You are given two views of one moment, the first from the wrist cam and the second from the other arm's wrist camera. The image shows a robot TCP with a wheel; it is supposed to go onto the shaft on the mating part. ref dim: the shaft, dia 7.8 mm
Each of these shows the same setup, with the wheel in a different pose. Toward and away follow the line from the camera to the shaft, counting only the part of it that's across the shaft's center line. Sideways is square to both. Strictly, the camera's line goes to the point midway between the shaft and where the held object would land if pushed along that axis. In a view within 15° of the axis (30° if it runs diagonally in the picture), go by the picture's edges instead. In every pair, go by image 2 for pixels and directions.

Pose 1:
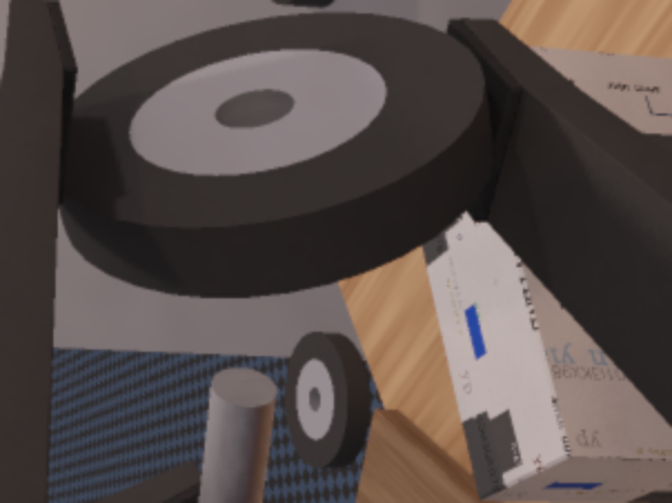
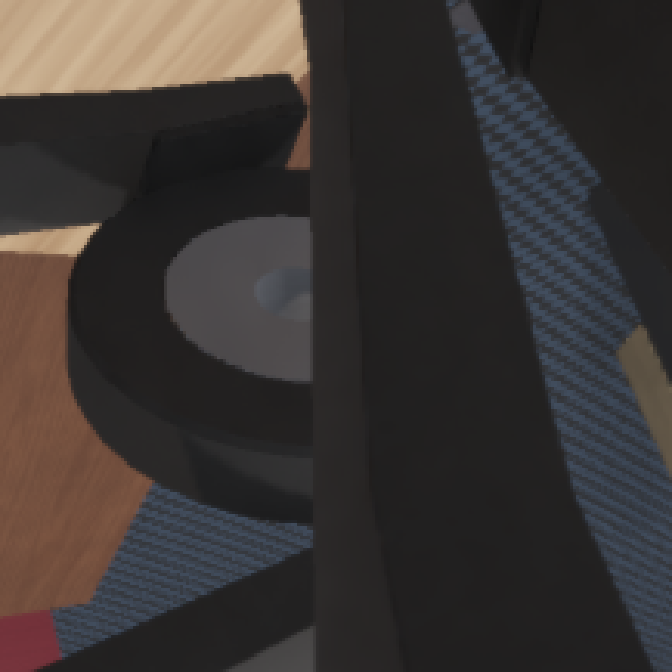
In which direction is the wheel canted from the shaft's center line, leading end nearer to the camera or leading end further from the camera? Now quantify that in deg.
Further, 11.0°
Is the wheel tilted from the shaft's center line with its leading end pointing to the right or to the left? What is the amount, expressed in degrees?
Left, 11.7°
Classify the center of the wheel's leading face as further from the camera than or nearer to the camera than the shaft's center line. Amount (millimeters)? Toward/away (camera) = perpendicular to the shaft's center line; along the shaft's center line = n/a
Further, 1.6 mm
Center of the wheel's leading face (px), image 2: (297, 293)

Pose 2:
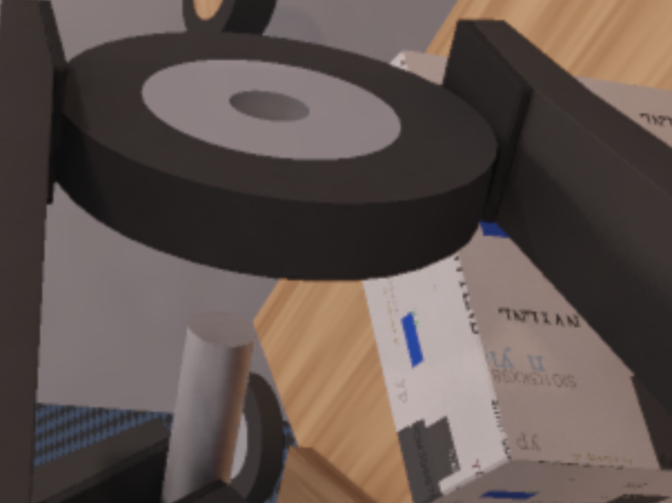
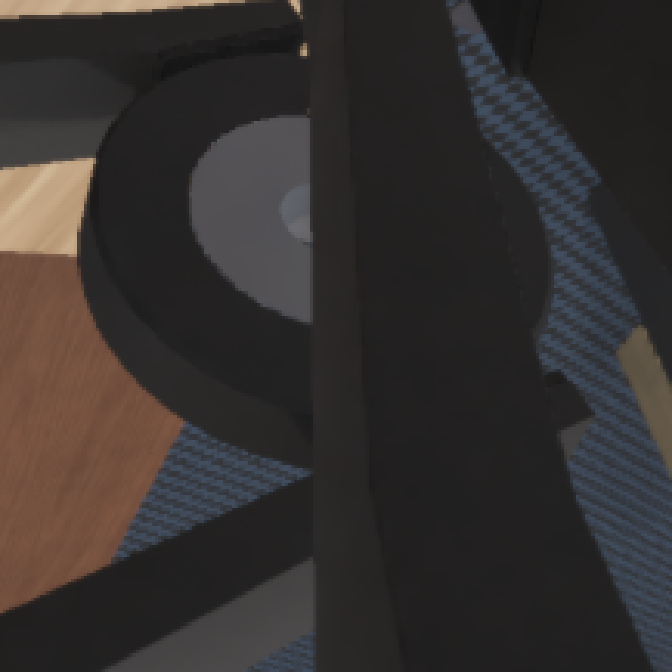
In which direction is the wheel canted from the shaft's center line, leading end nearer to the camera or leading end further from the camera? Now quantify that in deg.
0.0°
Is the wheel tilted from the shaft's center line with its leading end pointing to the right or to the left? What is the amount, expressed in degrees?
0.0°
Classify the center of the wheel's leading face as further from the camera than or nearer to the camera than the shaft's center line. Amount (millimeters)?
Further, 3.7 mm
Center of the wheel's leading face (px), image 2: (323, 216)

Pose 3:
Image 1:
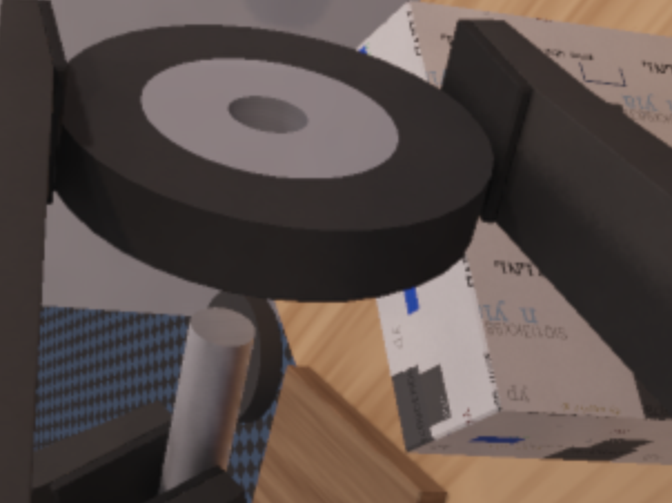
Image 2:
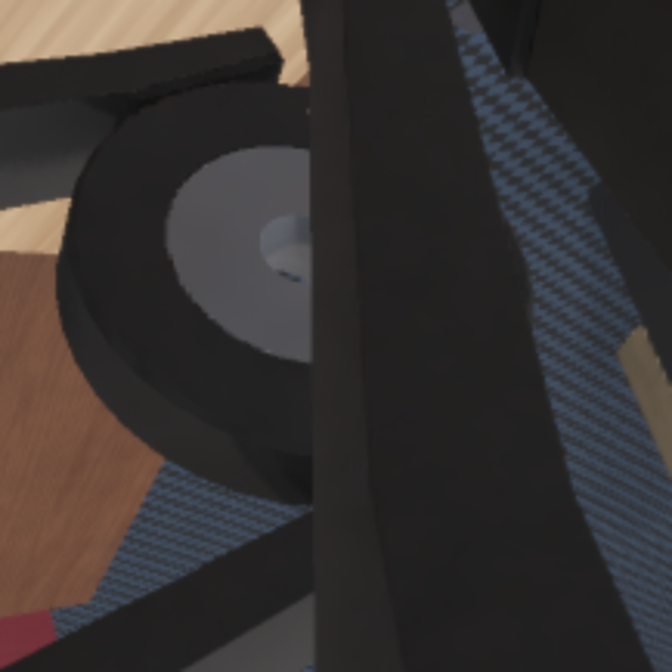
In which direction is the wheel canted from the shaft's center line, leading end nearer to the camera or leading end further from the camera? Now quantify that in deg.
Nearer, 0.2°
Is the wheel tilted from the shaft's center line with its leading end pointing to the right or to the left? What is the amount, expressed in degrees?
Right, 0.1°
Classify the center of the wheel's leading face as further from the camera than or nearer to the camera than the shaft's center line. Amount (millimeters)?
Further, 0.4 mm
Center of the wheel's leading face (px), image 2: (302, 249)
